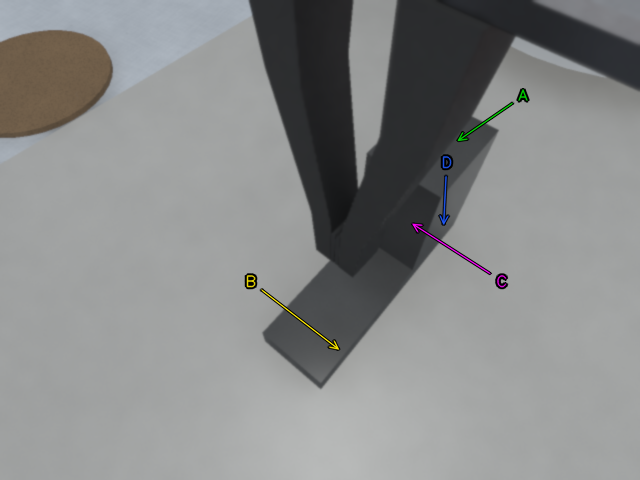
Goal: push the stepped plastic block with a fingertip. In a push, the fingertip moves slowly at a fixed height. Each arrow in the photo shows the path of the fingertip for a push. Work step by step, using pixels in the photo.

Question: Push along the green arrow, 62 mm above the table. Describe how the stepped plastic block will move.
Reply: Center of mass: (400, 218)
Path: (512, 103) to (458, 140)
The line of the push goes through the center of mass.
That leaves almost no lever to turn it.
Answer: It slides along with almost no turn.
